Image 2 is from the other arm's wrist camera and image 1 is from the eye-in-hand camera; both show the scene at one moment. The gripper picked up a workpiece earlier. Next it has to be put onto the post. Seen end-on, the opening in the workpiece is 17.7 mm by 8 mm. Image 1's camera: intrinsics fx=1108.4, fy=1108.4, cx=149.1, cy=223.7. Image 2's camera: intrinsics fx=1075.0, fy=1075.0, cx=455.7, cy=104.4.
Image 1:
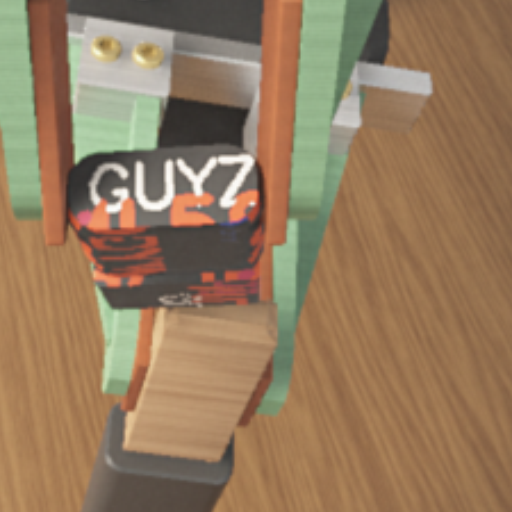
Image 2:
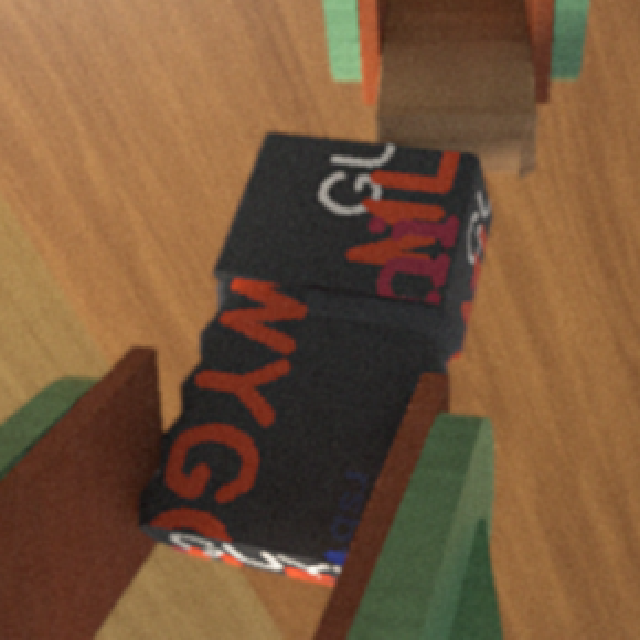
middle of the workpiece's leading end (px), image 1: (182, 266)
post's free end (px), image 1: (223, 309)
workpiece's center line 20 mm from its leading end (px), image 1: (173, 228)
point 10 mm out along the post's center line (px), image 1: (238, 272)
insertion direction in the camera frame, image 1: [-0.16, 0.59, 0.79]
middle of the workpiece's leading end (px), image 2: (381, 174)
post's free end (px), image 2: (456, 155)
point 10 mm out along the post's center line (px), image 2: (456, 215)
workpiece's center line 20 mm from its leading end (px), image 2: (325, 359)
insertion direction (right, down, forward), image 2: [0.00, -0.56, 0.83]
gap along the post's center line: 6.2 mm
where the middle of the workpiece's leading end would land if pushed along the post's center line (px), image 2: (384, 138)
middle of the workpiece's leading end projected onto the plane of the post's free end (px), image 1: (175, 289)
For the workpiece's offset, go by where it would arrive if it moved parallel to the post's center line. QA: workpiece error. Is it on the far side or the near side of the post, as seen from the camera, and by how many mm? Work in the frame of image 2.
Near side, 1.9 mm
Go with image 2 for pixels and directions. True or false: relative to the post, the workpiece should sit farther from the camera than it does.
True
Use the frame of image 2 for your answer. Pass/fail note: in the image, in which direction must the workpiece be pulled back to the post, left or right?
Right
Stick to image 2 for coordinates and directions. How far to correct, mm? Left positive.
-7.7 mm
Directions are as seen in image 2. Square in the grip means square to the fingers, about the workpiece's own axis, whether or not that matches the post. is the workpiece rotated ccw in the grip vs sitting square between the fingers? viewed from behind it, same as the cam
yes
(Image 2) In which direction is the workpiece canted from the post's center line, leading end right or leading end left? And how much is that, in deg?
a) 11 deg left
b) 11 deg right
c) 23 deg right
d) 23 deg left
b
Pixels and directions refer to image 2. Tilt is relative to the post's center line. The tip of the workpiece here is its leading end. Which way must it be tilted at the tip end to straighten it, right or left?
left
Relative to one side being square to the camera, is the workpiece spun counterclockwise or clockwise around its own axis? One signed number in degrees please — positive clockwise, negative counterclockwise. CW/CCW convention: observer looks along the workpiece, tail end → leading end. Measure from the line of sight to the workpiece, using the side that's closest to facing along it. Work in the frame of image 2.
-20
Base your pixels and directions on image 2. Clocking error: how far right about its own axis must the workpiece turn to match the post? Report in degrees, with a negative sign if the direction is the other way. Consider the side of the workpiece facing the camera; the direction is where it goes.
6
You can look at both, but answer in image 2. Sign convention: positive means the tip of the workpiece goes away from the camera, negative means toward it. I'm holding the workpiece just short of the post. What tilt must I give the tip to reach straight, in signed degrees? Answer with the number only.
22
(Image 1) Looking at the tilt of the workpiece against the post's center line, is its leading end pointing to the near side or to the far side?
far side
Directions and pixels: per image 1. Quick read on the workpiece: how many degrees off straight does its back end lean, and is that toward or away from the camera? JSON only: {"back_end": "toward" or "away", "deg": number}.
{"back_end": "toward", "deg": 24}
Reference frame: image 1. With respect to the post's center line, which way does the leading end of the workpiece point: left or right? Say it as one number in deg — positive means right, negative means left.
7
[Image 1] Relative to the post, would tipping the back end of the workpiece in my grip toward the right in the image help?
Yes
